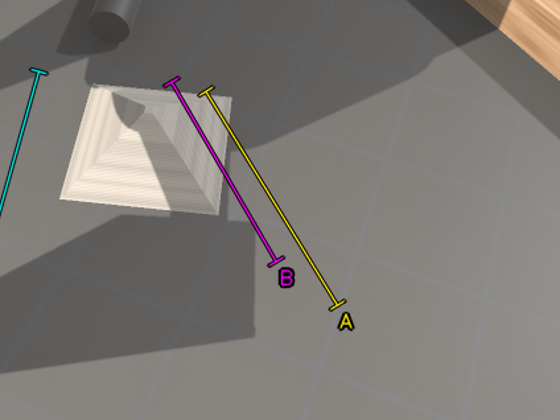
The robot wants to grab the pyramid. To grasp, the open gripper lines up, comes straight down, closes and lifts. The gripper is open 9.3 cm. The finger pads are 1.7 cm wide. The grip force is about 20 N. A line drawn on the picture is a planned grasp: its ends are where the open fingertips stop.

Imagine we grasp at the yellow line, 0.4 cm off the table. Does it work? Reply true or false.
false
